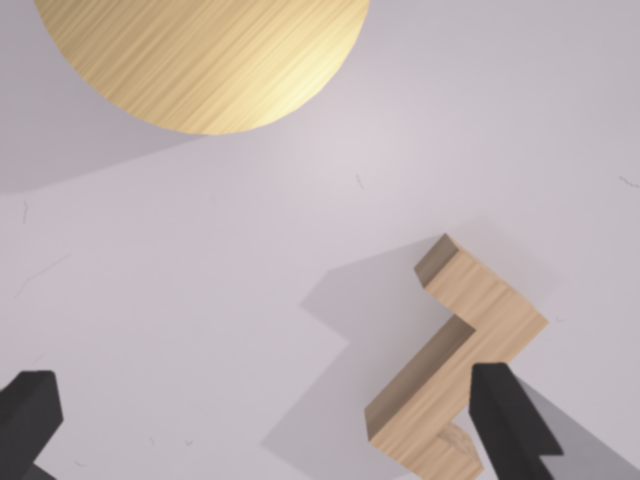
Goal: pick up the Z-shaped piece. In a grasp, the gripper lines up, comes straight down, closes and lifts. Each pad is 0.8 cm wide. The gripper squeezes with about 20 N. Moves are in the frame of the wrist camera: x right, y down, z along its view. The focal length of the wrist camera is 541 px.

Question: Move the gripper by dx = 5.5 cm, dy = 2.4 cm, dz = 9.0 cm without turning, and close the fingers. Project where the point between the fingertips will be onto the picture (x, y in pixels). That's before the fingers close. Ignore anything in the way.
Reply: [451, 388]

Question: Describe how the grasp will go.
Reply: It's held firmly, and lifts cleanly.

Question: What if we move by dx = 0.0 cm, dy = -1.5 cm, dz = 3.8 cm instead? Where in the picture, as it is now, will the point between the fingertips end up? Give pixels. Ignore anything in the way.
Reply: [280, 290]

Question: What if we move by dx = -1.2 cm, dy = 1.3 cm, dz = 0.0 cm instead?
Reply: [199, 466]
